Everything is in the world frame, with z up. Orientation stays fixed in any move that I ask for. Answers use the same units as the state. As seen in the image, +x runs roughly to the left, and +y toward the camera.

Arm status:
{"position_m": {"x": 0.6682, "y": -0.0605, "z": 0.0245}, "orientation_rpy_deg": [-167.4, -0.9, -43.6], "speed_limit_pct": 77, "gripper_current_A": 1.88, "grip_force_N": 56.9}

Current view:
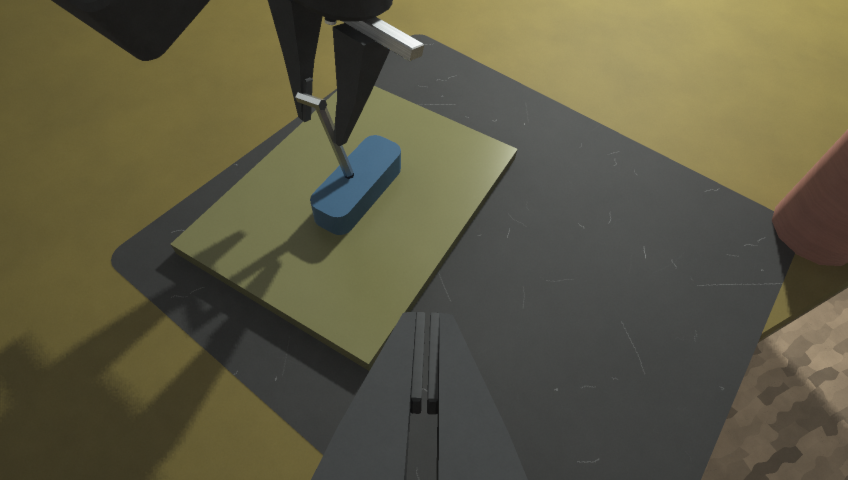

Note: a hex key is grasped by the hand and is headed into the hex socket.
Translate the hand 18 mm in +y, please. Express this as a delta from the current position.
{"x": 0.0000, "y": 0.0180, "z": 0.0000}

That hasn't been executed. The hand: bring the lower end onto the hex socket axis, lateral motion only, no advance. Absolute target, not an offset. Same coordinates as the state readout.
{"x": 0.6683, "y": -0.0613, "z": 0.0245}

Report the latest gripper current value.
1.88 A
